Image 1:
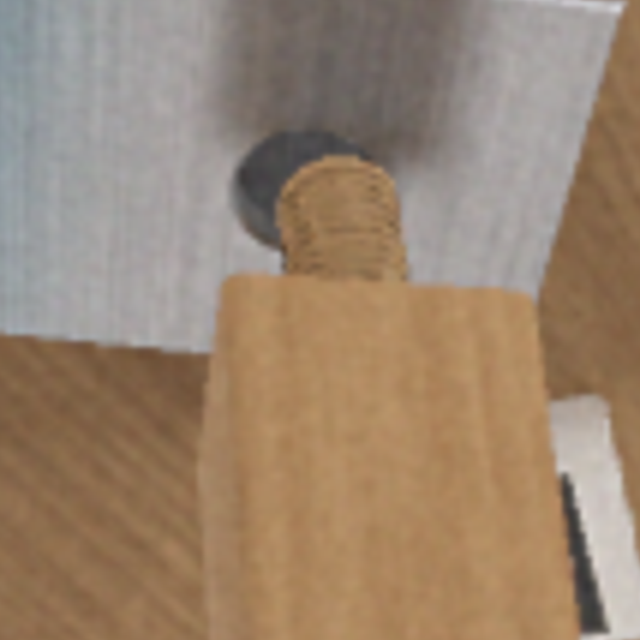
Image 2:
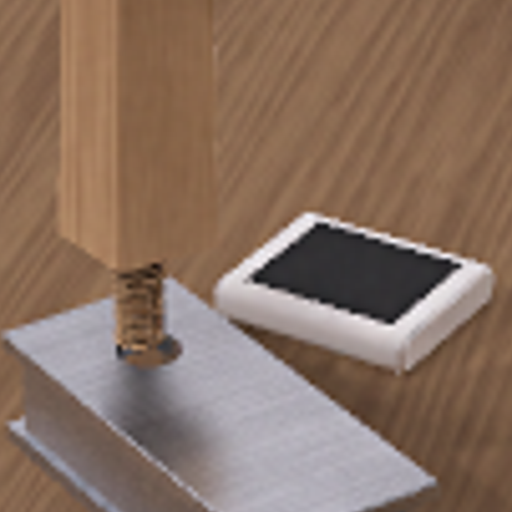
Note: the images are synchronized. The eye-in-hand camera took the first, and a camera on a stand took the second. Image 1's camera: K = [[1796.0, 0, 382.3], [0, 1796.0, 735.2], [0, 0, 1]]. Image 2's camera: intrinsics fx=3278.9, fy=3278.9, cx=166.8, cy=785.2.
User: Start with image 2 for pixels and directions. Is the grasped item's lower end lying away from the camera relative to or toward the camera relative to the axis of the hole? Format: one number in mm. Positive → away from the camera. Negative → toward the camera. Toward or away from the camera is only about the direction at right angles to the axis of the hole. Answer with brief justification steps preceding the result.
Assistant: Image 2: tip at (139, 339), hole at (149, 349)
Image 1: tip at (338, 202), hole at (307, 194)
Let g be the gap along the axis, d the offset away from image 2's camera, and s the offset to the right in image 2
s ≈ -1.8 mm
In image 2 it looks 2.1 mm out along the axis: 0.86 g + 0.51 d = 2.1
In image 1 it looks 2.5 mm across the axis (right is positive): 0.78 d - 0.63 s = 2.5
Solving: g = 1.4 mm, d = 1.8 mm
So: 1.8

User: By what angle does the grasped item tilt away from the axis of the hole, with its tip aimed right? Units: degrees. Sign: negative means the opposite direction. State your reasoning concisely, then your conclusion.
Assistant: Tip at (139, 339)
50 mm back along its center line: (137, 86)
If it were straight, that would be at (132, 96)
The difference has a component of 5.5 px right
At about 5.57 px/mm, that's 5.5 / 5.57 = 1.0 mm
Its rear end leans asin(1.0 / 50) = 1° that way, so its tip points left
So: -1

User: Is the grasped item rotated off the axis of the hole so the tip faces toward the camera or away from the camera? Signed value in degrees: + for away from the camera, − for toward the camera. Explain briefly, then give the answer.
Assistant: Tip at (139, 339)
50 mm back along its center line: (137, 86)
If it were straight, that would be at (132, 96)
The difference has a component of 10.8 px away from the camera
At about 2.53 px/mm, that's 10.8 / 2.53 = 4.3 mm
Its rear end leans asin(4.3 / 50) = 5° that way, so its tip points toward the camera
So: -5

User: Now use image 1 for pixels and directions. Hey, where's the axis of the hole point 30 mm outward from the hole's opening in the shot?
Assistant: (310, 461)

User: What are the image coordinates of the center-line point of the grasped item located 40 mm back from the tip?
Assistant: (380, 603)

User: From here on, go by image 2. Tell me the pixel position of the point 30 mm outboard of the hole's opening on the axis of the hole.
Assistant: (145, 207)

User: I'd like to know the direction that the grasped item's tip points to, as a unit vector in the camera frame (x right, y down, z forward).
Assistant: [0.00, 0.83, 0.55]

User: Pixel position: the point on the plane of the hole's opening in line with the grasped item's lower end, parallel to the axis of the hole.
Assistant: (140, 345)

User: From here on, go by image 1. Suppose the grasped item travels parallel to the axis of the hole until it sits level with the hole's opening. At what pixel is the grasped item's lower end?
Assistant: (338, 192)

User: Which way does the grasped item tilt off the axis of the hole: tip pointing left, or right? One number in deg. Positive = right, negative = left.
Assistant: -3

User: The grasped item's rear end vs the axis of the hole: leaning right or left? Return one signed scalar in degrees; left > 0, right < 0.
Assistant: -3

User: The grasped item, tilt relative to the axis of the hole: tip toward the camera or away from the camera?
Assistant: toward

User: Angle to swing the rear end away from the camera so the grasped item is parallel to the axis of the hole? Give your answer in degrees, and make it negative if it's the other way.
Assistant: -4
